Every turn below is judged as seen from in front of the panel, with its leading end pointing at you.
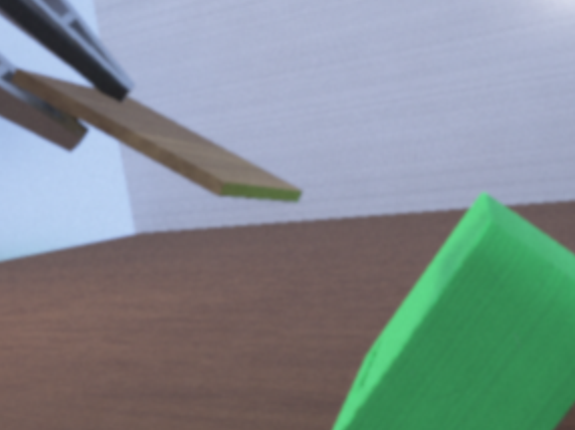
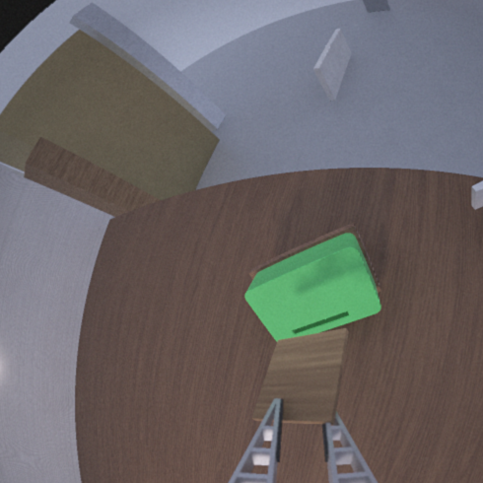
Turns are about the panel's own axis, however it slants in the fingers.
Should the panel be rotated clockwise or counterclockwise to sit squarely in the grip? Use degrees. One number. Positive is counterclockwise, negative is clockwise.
30
